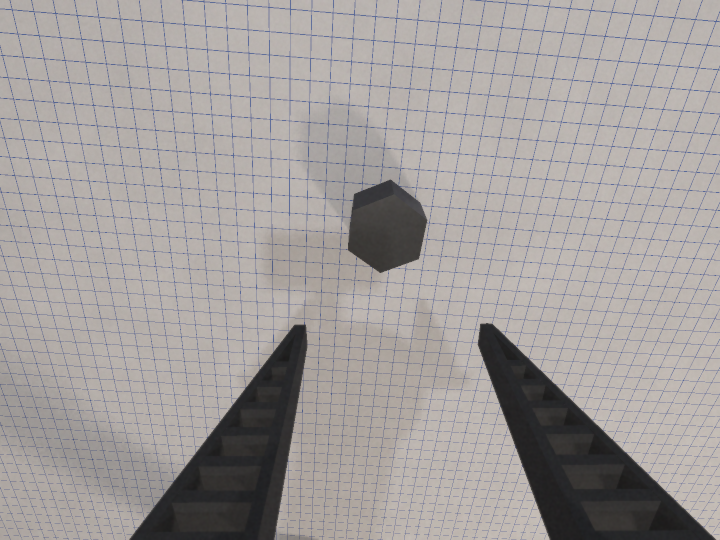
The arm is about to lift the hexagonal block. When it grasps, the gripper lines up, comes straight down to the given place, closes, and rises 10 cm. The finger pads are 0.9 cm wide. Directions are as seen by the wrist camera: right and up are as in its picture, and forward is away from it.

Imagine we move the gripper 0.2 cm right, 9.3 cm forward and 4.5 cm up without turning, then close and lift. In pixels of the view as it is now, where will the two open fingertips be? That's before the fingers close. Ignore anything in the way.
(330, 230) and (437, 230)

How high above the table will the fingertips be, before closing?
1.9 cm

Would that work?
Yes
